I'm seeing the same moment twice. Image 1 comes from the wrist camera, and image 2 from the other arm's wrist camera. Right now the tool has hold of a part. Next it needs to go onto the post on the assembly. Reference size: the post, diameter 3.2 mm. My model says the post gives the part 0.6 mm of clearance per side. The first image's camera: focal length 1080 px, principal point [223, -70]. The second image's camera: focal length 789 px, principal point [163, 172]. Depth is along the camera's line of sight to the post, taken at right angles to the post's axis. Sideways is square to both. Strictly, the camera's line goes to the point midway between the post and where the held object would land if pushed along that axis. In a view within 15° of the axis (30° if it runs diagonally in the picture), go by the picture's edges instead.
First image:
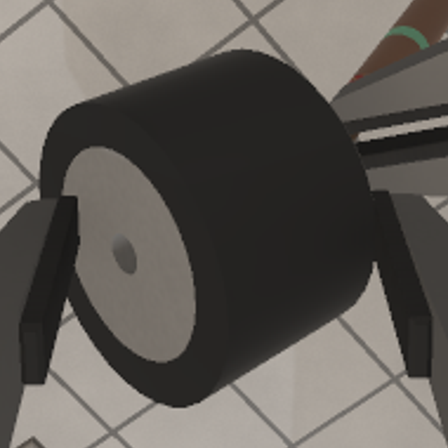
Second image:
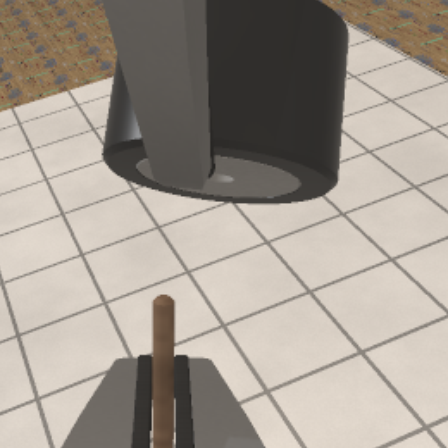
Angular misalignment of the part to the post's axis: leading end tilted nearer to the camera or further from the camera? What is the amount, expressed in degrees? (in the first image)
nearer, 16 deg
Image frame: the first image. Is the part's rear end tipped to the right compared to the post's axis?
no
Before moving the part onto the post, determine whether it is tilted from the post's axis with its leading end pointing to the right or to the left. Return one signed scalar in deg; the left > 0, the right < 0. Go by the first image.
-21
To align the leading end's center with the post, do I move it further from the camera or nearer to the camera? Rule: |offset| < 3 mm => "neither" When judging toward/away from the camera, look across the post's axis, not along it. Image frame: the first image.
further
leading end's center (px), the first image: [274, 182]
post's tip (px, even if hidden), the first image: [315, 176]
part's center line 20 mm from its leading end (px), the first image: [133, 249]
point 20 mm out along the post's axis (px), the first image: [262, 251]
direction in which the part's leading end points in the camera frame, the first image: [0.75, -0.19, 0.64]
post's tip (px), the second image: [163, 296]
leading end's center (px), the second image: [217, 178]
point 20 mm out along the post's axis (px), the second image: [164, 159]
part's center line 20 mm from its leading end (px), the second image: [233, 40]
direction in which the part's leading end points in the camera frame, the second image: [-0.12, 0.96, -0.24]
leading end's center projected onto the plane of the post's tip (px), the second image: [215, 305]
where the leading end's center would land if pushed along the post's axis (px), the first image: [322, 121]
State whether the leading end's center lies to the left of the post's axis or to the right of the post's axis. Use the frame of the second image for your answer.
right
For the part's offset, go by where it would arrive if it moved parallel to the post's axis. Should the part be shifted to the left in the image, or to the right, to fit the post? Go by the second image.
It should be shifted to the left.
